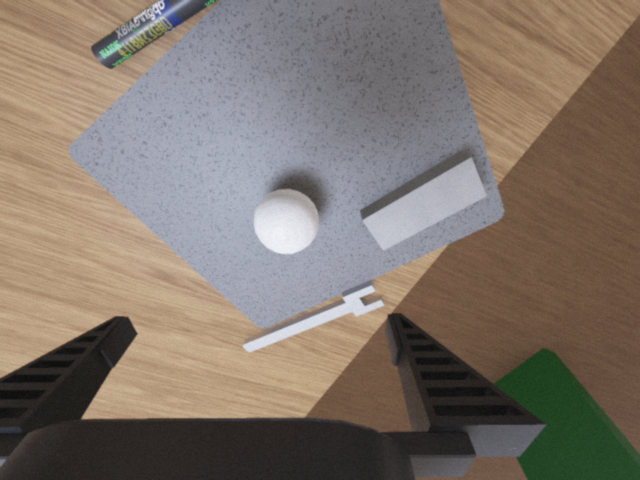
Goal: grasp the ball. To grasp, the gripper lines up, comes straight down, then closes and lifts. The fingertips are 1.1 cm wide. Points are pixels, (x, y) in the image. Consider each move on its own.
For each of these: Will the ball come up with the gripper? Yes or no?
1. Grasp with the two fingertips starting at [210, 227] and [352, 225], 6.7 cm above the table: No
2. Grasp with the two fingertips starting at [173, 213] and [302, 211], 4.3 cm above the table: No
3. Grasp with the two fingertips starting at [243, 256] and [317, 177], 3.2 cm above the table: Yes
